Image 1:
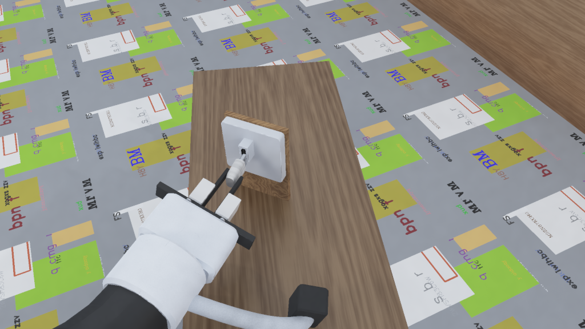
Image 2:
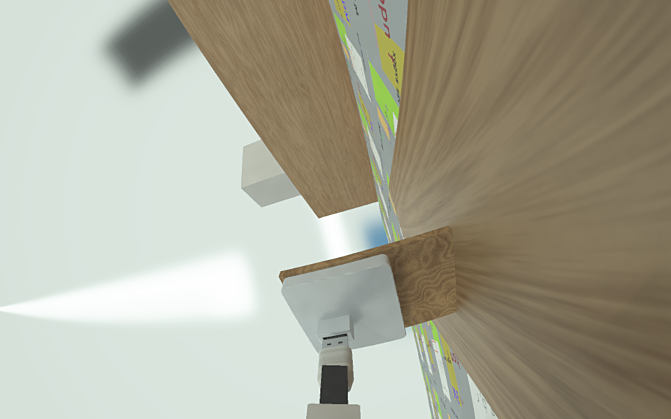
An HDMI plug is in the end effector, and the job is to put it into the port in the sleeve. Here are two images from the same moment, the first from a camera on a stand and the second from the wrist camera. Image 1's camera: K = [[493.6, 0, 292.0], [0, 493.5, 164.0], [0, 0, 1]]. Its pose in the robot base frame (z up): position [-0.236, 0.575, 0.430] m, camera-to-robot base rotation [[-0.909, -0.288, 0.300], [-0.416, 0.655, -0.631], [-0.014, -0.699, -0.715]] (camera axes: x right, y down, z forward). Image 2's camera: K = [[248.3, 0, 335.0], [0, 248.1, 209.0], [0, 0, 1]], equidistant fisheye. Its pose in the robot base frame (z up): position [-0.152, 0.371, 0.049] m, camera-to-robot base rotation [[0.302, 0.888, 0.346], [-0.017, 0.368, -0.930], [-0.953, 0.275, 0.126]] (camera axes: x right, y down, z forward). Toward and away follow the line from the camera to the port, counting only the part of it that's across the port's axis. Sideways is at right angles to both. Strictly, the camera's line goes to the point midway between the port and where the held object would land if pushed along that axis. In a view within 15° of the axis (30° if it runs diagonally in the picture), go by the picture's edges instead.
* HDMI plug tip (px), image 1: (244, 158)
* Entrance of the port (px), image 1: (243, 154)
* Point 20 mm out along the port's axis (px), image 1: (233, 167)
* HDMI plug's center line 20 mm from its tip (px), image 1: (235, 172)
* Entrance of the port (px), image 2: (335, 338)
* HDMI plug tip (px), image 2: (335, 340)
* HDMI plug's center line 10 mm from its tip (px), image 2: (335, 353)
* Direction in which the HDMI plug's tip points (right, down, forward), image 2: [0.01, -0.29, 0.96]
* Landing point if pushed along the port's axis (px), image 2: (335, 334)
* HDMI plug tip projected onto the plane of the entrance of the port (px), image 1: (246, 155)
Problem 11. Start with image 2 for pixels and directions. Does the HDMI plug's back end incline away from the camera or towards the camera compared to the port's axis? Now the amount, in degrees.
5° towards
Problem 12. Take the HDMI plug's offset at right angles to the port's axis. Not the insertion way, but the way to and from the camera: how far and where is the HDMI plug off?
3 mm too close to the camera
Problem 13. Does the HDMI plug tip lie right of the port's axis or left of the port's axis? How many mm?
0 mm
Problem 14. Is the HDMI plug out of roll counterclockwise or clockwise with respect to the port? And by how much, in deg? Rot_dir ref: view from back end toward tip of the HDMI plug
3° clockwise
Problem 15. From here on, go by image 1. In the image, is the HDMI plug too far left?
No
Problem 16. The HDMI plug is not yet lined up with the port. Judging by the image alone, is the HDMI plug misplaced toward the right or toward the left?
Toward the right
